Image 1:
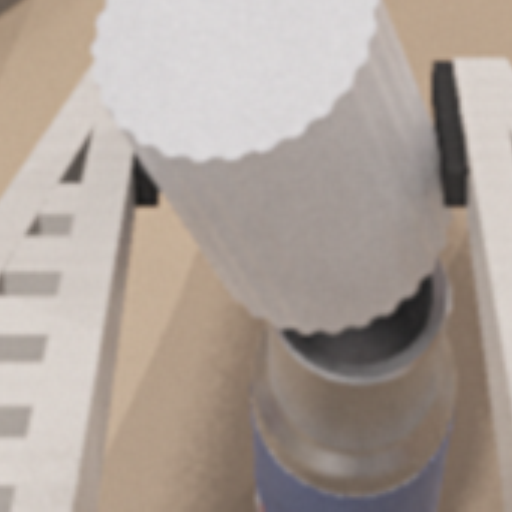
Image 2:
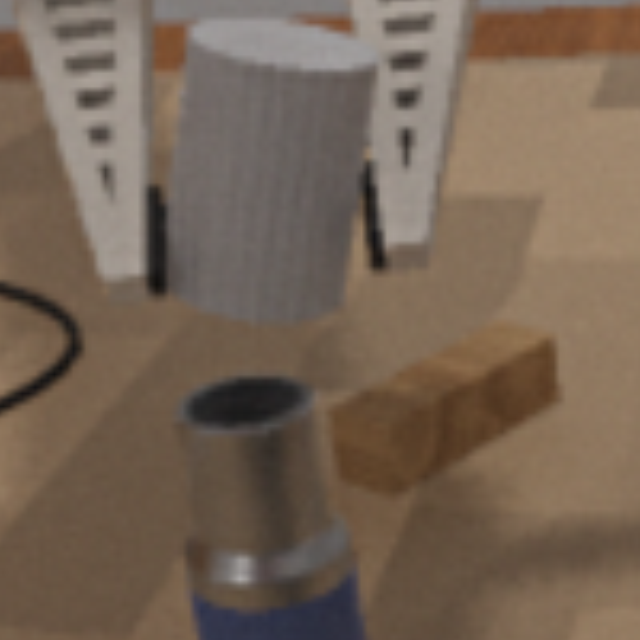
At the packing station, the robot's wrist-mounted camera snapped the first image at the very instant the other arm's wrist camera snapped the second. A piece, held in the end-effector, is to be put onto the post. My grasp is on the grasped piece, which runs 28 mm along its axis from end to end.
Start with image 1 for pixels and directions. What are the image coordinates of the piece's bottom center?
(328, 208)
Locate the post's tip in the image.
(358, 289)
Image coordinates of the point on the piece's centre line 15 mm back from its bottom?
(281, 118)
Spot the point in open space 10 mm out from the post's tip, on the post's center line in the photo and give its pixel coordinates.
(361, 237)
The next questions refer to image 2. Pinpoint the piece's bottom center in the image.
(251, 286)
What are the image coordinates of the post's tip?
(244, 401)
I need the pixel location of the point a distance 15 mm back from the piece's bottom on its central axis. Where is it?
(268, 160)
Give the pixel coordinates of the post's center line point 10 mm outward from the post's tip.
(232, 322)
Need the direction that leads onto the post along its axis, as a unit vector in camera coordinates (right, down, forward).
[0.10, 0.97, 0.23]
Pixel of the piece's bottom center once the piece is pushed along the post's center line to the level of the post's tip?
(268, 400)
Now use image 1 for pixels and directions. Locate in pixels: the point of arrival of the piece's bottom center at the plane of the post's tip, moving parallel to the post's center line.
(327, 284)
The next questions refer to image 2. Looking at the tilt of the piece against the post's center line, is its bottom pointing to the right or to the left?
left
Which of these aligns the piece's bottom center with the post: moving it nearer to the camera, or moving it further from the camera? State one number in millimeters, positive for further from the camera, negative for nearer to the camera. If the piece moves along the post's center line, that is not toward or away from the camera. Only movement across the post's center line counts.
1
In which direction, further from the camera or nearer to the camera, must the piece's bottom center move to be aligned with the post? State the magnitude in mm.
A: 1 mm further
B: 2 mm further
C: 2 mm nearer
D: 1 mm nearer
A
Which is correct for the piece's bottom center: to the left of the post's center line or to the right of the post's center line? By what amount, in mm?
3 mm right
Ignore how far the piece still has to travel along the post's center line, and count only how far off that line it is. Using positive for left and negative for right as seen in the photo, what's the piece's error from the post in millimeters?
-3 mm
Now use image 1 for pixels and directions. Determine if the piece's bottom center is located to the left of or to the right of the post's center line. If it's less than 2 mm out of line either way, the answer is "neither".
left
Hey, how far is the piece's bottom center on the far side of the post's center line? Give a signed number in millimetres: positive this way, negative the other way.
0
